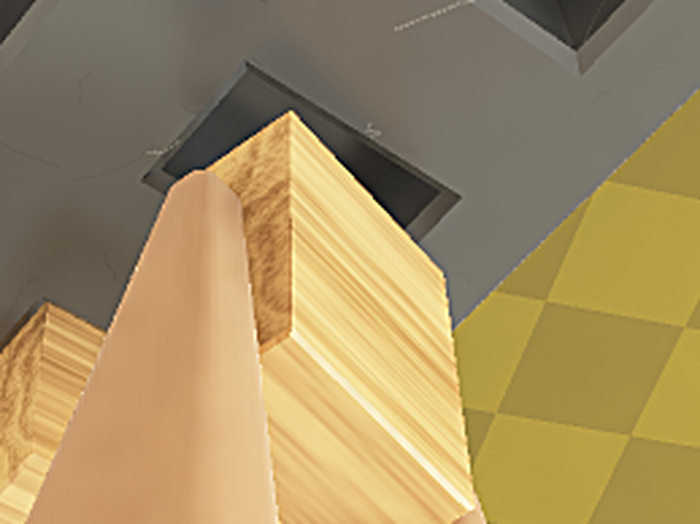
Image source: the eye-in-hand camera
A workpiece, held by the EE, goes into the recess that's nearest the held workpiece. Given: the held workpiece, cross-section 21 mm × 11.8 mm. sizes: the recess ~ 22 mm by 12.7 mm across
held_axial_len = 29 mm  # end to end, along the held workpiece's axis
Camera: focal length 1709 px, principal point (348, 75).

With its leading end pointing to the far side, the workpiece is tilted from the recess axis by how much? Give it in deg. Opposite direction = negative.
3
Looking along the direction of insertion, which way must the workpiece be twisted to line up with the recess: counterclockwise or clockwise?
counterclockwise
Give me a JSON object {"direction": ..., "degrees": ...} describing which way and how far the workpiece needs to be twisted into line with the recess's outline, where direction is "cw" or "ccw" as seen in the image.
{"direction": "ccw", "degrees": 14}
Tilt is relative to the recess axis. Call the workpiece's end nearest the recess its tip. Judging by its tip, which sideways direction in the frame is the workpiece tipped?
Right
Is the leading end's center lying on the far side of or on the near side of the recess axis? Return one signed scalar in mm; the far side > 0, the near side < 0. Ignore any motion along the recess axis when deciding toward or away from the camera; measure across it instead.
-0.9
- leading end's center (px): (314, 228)
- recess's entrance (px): (303, 189)
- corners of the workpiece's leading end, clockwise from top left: (180, 184), (290, 107), (442, 271), (335, 340)
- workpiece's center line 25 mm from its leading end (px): (319, 423)
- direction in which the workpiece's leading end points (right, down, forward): [-0.03, -0.48, 0.87]
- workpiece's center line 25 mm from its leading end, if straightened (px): (335, 434)
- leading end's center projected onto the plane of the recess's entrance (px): (309, 180)
